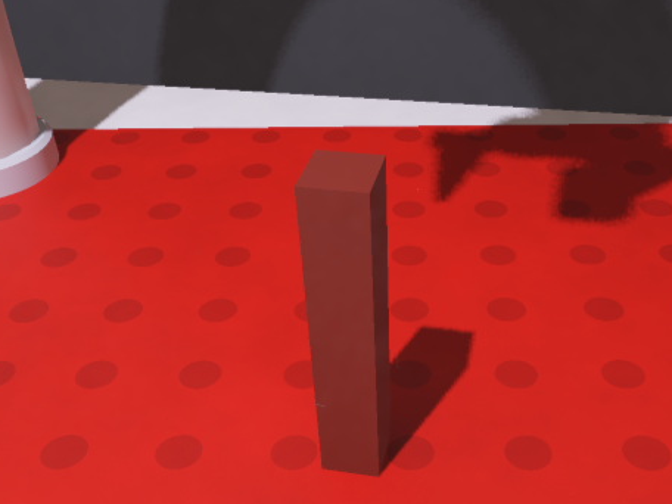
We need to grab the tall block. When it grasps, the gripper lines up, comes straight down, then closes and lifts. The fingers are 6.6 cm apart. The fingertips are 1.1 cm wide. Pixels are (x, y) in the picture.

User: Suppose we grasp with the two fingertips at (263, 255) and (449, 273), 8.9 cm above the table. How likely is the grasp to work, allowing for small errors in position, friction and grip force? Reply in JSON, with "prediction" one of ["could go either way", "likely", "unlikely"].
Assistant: {"prediction": "likely"}
